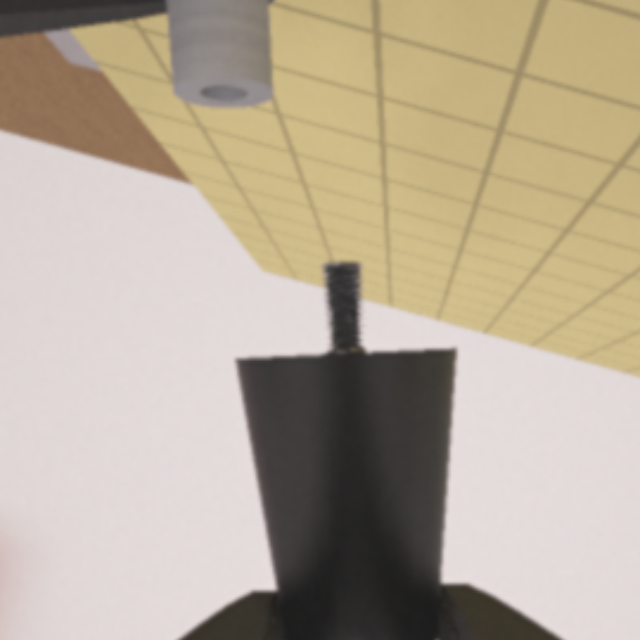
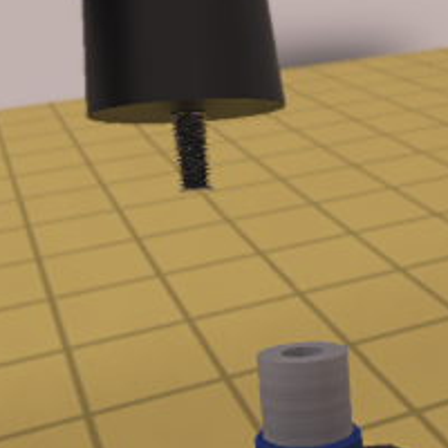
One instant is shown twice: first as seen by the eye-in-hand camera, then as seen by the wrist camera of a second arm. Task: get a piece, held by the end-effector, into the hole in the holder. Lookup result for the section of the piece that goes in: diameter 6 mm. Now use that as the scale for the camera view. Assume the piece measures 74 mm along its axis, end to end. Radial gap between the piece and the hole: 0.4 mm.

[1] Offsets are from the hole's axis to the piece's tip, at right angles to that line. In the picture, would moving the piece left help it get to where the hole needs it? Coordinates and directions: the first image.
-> Yes
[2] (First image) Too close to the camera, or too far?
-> Too close.
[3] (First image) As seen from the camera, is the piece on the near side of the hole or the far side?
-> near
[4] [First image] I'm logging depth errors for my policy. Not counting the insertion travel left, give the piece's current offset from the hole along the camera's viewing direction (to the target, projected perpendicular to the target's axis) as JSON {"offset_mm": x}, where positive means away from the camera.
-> {"offset_mm": -12.3}
